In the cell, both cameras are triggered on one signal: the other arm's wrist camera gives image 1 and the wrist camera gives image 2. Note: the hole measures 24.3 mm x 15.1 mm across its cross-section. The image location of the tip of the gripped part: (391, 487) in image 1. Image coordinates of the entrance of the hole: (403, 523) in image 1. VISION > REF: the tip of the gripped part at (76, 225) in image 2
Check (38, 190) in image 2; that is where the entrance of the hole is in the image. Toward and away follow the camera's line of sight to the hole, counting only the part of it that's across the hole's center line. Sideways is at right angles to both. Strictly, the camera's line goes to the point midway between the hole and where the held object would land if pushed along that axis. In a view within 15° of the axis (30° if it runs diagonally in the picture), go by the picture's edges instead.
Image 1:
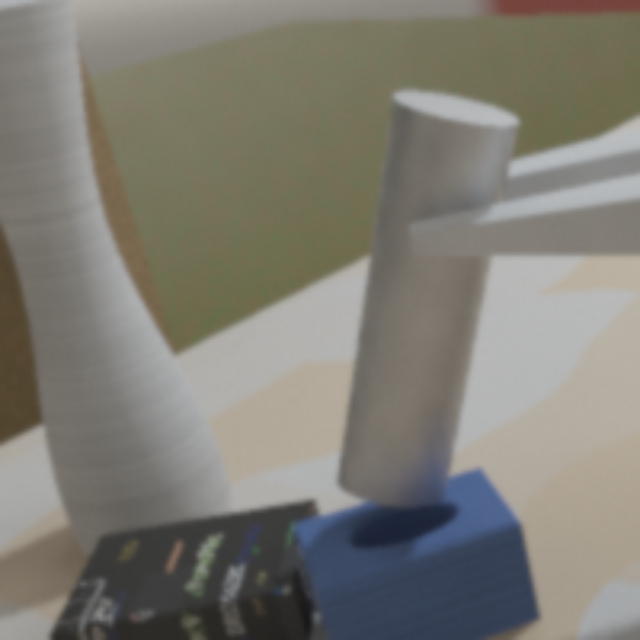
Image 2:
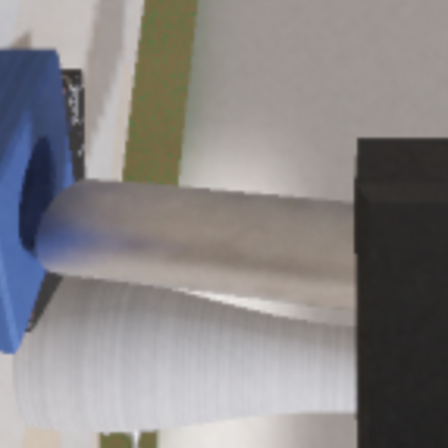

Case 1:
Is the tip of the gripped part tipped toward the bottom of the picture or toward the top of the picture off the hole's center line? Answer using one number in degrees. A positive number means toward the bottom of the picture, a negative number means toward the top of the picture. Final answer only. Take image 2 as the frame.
-3
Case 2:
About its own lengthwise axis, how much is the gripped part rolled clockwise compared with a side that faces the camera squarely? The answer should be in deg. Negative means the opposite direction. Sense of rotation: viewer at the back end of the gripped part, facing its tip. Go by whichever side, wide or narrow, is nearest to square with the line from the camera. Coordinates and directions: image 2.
-25
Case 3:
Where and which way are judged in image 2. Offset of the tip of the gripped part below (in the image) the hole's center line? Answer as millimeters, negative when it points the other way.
5.7
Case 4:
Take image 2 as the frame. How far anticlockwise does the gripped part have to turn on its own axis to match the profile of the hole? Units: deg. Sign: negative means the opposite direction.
16
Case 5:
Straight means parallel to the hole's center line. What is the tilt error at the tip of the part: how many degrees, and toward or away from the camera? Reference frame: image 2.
21° away from the camera
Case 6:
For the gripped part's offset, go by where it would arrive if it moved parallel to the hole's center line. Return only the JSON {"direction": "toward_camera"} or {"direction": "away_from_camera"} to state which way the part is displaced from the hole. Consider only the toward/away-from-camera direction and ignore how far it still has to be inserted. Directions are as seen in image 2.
{"direction": "away_from_camera"}
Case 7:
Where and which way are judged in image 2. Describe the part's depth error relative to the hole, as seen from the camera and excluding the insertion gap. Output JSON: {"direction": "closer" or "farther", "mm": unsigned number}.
{"direction": "farther", "mm": 4.1}
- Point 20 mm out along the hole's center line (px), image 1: (383, 445)
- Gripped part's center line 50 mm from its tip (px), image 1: (425, 289)
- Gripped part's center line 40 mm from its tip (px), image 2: (286, 248)
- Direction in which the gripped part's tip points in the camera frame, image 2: [-0.95, -0.13, 0.29]
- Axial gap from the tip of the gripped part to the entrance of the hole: 6.0 mm
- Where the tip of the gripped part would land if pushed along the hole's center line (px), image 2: (42, 223)
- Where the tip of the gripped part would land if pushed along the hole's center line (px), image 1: (397, 510)
